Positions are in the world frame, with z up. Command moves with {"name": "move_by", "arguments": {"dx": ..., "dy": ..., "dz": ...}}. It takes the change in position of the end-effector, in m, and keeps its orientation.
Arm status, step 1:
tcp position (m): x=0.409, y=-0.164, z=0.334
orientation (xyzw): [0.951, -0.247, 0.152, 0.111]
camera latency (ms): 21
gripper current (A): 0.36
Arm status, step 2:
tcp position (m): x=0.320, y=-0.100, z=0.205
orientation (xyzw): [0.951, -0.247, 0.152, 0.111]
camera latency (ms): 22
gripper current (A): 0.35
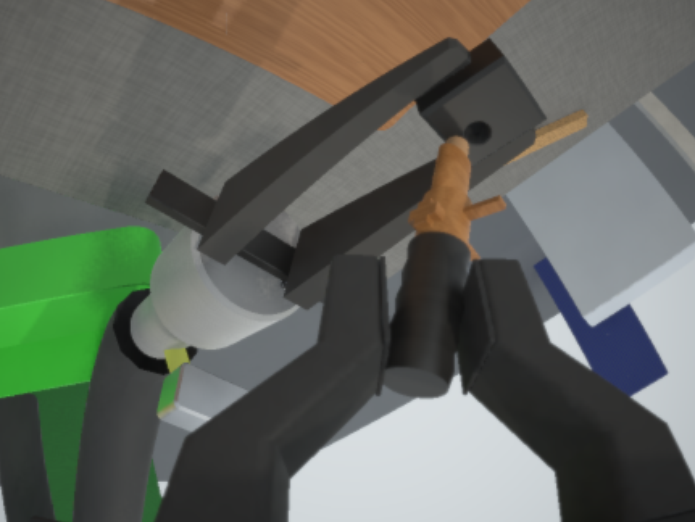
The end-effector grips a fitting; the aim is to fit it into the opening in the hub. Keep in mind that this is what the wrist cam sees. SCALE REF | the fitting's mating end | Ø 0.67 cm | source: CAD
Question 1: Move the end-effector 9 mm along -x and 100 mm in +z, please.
{"name": "move_by", "arguments": {"dx": -0.009, "dy": 0.000, "dz": 0.100}}

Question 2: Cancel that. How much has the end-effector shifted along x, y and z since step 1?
x=-0.089, y=0.064, z=-0.129
